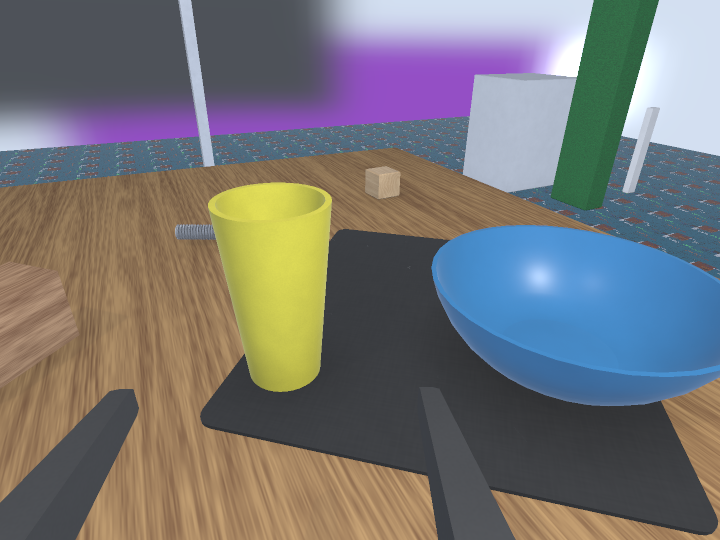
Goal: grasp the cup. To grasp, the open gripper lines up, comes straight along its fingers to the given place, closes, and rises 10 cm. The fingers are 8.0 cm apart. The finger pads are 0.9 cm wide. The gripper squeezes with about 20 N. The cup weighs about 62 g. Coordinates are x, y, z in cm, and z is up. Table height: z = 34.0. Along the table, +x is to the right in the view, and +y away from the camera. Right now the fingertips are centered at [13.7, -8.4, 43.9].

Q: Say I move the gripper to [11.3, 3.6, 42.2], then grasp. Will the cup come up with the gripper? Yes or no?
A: Yes

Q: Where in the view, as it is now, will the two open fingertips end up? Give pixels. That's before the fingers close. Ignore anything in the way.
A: [197, 261] and [345, 261]

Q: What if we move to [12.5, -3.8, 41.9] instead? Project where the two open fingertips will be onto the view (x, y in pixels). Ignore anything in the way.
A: [166, 352] and [369, 351]

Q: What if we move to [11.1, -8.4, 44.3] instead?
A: [37, 388] and [324, 386]

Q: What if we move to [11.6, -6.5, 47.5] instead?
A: [63, 253] and [346, 253]

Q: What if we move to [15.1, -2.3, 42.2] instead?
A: [242, 324] and [430, 323]

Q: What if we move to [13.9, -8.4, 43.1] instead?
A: [148, 420] and [421, 418]

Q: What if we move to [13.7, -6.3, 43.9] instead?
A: [164, 352] and [410, 351]

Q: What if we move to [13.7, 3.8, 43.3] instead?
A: [240, 242] and [390, 242]

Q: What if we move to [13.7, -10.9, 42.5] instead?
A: [104, 513] and [425, 509]
